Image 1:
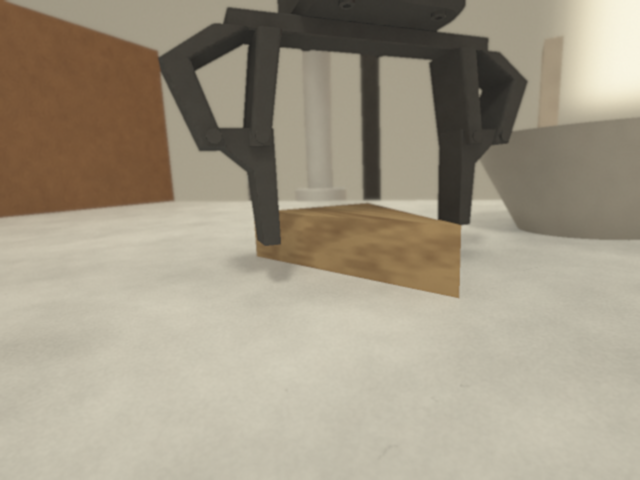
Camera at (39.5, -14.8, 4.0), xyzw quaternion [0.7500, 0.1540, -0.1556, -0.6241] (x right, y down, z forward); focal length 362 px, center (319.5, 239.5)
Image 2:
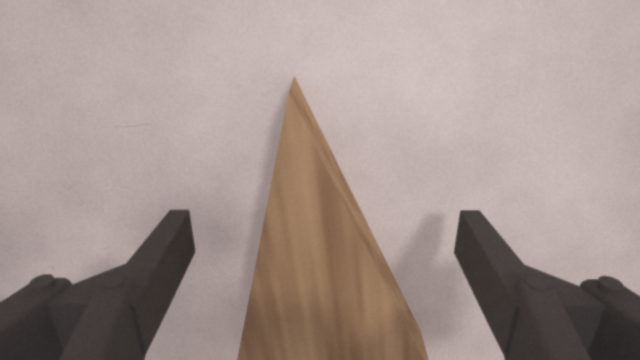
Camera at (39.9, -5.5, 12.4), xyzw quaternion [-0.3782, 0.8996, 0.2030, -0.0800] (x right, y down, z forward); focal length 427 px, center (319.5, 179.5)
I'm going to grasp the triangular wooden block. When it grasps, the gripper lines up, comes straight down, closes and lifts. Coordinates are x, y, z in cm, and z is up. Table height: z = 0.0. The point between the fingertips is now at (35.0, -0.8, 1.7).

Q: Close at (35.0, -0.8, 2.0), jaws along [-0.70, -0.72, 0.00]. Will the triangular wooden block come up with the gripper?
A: Yes.
